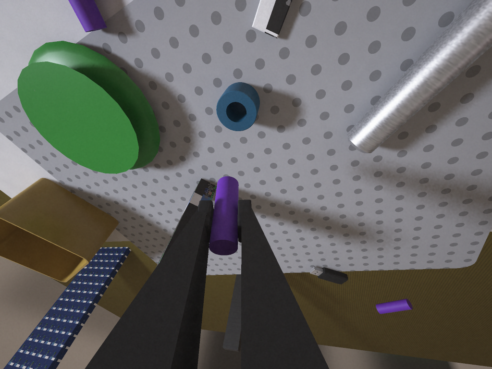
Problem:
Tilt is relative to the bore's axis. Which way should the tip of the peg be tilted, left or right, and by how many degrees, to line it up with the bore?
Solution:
Right, 9 degrees
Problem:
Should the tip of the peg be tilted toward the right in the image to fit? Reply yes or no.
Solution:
yes
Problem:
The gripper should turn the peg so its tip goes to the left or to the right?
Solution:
So the tip goes to the right.
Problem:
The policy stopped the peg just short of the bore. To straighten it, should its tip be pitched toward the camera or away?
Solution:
Its tip should be pitched toward the camera.
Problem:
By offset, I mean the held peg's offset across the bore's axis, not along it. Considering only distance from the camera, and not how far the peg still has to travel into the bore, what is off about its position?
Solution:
It is too far from the camera
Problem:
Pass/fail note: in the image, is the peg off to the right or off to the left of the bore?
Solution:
Off to the right
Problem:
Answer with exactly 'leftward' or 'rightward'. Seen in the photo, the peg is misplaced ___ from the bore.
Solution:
rightward
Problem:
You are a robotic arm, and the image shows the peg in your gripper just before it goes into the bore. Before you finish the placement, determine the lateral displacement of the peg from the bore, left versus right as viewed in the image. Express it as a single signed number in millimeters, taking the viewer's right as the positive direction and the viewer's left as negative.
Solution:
+11.1 mm
